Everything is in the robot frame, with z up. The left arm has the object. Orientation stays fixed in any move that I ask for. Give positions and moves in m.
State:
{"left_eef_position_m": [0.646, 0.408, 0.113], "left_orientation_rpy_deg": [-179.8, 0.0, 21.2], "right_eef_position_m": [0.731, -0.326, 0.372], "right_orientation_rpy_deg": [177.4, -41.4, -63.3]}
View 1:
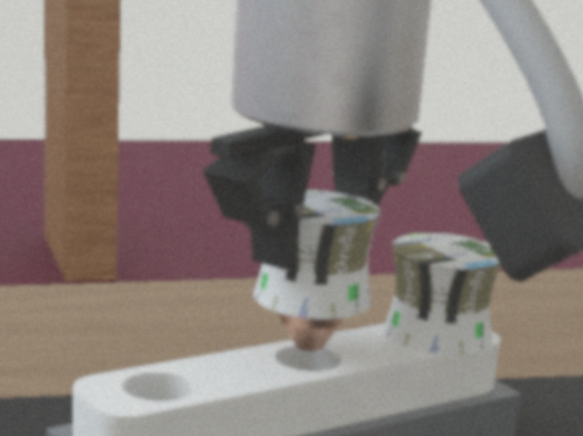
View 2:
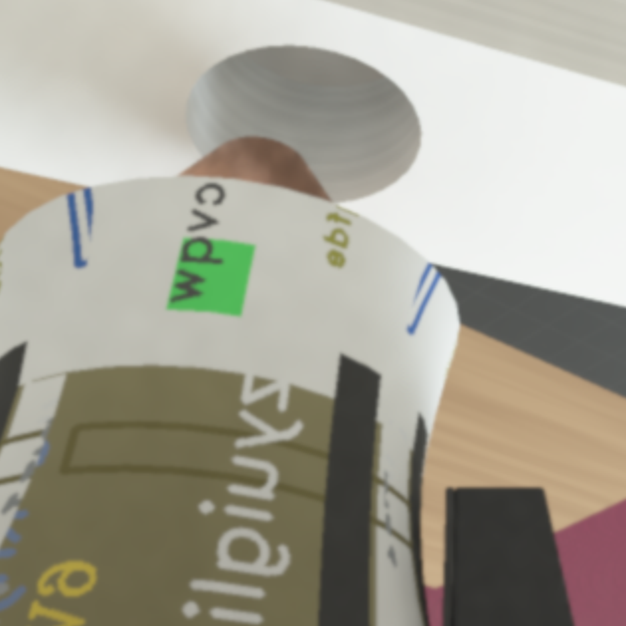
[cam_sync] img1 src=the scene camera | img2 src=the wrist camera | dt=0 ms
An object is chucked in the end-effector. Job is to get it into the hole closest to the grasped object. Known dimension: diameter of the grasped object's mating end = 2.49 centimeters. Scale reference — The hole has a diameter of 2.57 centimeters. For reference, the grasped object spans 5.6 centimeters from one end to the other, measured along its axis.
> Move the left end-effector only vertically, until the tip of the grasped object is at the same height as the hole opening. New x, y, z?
[0.646, 0.408, 0.111]
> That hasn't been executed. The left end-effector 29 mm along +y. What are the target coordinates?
[0.646, 0.437, 0.113]
